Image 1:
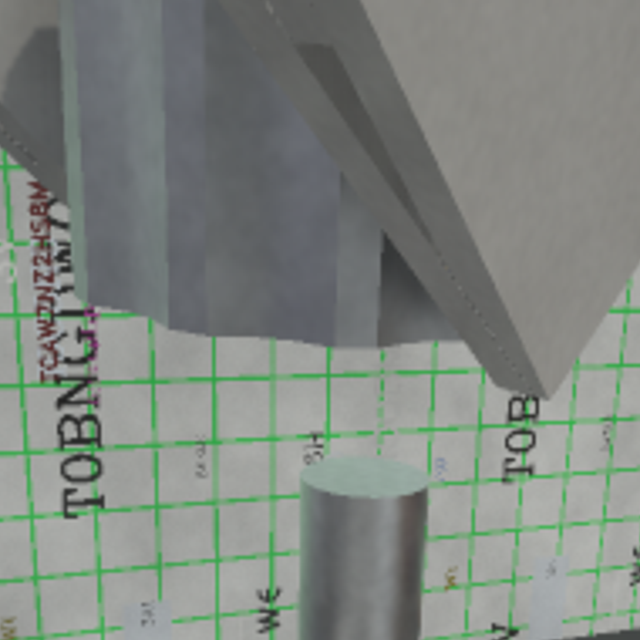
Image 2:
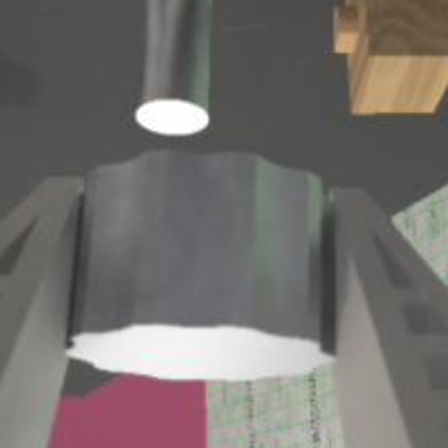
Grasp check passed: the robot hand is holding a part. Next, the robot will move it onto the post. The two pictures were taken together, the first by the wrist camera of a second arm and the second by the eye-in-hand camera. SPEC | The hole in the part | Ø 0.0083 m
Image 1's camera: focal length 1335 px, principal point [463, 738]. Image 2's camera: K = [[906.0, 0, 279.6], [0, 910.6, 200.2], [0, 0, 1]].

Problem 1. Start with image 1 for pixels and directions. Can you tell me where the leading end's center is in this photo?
[309, 292]
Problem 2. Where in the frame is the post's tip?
[365, 476]
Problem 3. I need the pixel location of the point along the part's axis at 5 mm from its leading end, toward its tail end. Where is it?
[312, 203]
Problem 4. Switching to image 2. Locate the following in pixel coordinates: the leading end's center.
[208, 201]
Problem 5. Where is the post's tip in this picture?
[172, 118]
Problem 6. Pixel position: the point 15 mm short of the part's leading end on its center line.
[201, 336]
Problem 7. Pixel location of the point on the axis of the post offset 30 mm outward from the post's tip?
[157, 381]
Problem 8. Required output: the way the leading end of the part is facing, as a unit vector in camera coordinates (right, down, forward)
[0.02, -0.93, 0.36]
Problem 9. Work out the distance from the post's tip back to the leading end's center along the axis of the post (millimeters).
10.3 mm
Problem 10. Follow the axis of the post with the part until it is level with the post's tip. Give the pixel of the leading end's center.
[211, 116]
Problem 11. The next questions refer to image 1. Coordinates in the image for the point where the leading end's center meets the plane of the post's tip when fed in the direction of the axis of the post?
[307, 460]
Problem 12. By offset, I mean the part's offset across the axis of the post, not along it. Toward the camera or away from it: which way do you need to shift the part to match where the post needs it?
Toward
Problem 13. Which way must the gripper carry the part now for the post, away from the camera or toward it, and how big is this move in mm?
Toward the camera, 2.7 mm.
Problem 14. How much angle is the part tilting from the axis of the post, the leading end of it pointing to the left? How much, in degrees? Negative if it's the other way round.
1
